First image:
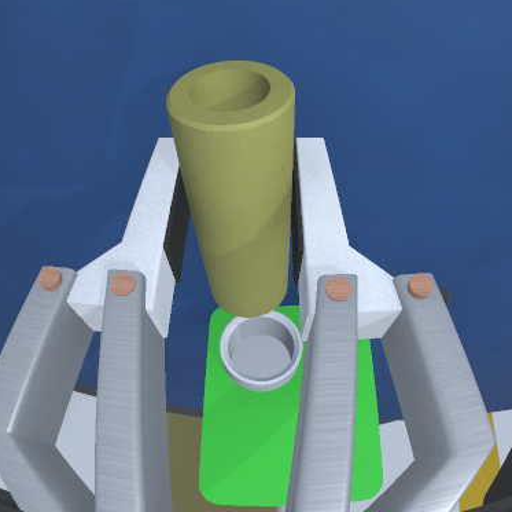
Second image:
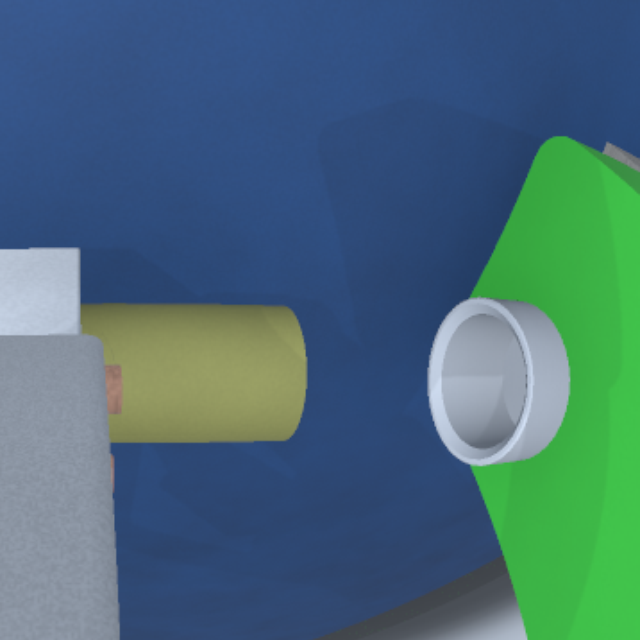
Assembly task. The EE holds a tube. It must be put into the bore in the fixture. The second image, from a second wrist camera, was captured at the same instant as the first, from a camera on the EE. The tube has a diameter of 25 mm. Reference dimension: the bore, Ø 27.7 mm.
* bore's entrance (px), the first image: [261, 344]
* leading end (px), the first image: [249, 283]
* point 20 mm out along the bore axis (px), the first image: [261, 326]
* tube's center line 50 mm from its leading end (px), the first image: [237, 170]
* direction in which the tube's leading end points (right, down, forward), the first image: [0.03, 0.71, 0.71]
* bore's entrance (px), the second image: [473, 381]
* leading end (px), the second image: [281, 373]
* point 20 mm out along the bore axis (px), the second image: [401, 382]
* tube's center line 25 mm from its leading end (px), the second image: [150, 373]
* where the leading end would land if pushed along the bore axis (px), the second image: [453, 372]
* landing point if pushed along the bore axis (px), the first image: [251, 331]
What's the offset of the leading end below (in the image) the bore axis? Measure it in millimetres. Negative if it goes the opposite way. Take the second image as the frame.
-2
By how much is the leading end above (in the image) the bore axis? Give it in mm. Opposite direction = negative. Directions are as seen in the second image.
2
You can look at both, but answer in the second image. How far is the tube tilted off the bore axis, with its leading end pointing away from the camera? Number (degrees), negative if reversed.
-2
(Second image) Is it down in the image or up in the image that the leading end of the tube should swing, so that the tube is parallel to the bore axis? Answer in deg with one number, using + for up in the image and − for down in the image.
0
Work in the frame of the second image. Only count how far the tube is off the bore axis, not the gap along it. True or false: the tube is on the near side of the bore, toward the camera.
False
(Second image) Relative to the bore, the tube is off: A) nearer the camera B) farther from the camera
B
